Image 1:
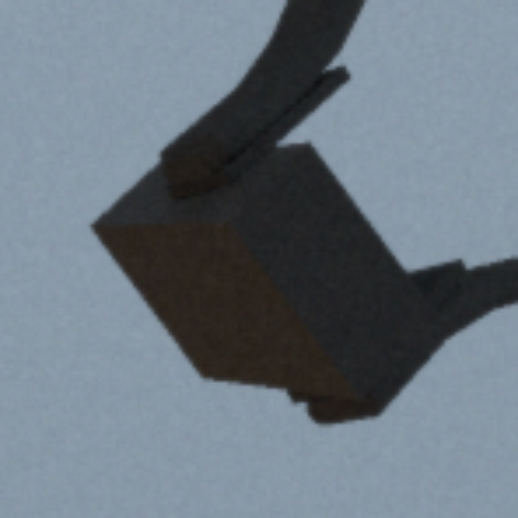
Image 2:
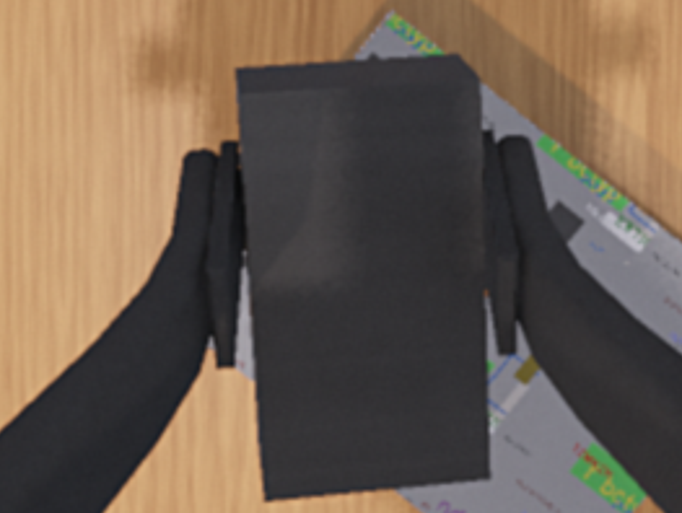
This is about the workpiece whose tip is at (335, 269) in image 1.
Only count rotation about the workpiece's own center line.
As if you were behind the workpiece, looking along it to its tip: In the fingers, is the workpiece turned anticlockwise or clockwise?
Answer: clockwise
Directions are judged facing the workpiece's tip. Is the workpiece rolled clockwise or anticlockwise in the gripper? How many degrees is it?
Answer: anticlockwise, 6°
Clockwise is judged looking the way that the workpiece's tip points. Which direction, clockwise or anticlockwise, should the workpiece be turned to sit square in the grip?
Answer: anticlockwise
